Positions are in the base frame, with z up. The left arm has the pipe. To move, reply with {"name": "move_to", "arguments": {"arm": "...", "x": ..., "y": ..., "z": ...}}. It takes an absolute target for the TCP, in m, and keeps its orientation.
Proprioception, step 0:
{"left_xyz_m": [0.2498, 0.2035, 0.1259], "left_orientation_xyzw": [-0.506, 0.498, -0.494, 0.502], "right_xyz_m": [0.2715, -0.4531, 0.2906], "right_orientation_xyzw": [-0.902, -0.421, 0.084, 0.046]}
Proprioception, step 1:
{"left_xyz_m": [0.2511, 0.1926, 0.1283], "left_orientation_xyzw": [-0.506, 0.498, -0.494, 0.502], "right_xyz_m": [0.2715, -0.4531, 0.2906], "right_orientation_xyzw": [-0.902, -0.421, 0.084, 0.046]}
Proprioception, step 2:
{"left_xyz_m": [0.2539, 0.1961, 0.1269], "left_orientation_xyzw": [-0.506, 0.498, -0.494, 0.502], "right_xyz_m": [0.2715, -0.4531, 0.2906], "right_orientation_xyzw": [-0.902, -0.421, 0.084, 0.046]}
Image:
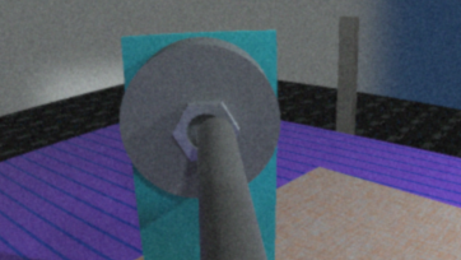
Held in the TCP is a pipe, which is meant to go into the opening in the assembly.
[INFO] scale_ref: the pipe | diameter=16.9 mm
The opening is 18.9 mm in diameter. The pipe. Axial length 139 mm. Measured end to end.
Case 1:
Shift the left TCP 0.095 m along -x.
{"name": "move_to", "arguments": {"arm": "left", "x": 0.1589, "y": 0.1961, "z": 0.1269}}
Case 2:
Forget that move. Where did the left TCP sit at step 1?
[0.2511, 0.1926, 0.1283]
